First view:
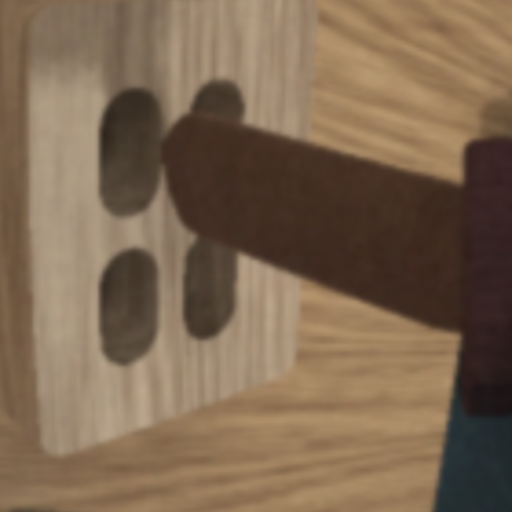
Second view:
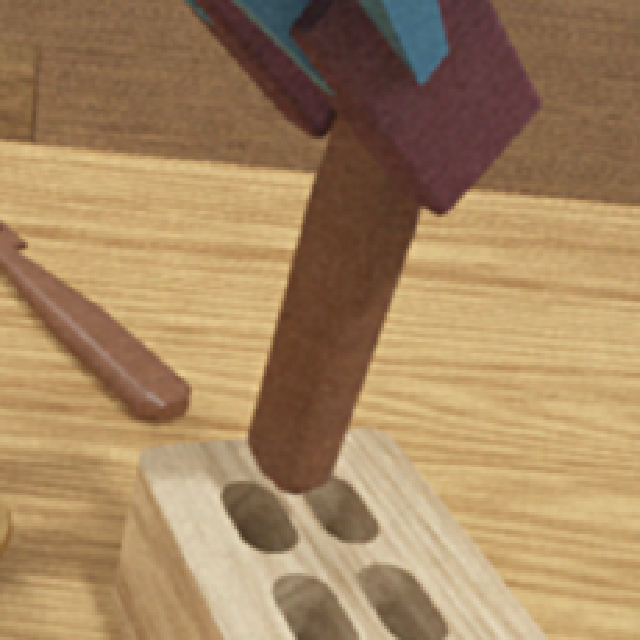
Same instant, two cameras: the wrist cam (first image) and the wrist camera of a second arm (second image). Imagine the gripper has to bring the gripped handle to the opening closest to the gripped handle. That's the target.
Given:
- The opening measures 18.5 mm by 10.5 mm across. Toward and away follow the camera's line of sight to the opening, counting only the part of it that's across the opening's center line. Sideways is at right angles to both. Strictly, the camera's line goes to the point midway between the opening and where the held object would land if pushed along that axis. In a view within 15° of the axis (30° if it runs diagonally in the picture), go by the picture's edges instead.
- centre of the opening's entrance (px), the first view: (130, 153)
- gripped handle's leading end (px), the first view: (179, 166)
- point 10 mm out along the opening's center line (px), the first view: (174, 173)
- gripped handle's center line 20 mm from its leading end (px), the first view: (282, 203)
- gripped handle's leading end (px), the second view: (282, 476)
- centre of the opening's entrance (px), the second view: (258, 516)
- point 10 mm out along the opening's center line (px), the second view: (273, 470)
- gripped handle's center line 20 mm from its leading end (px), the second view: (314, 368)
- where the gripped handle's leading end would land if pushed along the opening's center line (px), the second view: (269, 514)
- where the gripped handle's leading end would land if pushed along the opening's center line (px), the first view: (143, 150)
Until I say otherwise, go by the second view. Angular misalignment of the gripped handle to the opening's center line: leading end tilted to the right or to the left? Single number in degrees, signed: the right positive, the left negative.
1
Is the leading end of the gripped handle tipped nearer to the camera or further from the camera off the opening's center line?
nearer
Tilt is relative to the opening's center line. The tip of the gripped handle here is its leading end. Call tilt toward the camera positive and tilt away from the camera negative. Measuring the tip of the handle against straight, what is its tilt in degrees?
+2°
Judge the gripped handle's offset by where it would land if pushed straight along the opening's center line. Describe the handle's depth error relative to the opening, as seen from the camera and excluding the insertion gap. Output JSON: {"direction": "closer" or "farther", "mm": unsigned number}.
{"direction": "farther", "mm": 1}
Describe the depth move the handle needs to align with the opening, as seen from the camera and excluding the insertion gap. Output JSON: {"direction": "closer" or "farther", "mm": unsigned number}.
{"direction": "closer", "mm": 1}
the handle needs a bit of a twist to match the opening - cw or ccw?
cw
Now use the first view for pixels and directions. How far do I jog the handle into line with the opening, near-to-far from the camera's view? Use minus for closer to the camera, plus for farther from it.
-2 mm
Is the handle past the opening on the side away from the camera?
Yes
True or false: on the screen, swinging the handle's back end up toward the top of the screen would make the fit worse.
True
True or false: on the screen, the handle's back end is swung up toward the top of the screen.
True
